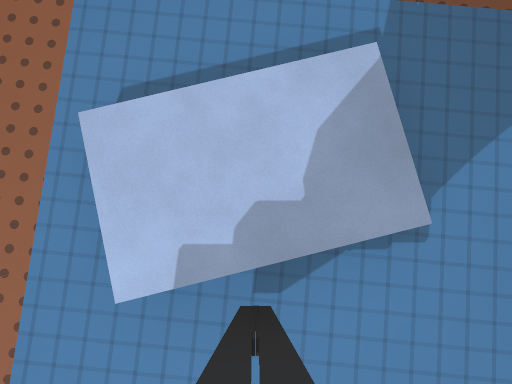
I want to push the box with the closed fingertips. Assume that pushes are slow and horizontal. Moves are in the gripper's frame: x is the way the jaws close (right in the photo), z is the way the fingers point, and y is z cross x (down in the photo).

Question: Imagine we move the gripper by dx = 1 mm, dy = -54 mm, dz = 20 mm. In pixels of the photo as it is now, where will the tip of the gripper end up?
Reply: (258, 197)

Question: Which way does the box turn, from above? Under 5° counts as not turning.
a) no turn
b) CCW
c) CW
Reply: a

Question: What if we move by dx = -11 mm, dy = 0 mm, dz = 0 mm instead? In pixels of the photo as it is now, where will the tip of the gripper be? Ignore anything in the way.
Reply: (233, 313)

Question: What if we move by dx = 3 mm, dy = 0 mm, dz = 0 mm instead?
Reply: (261, 313)
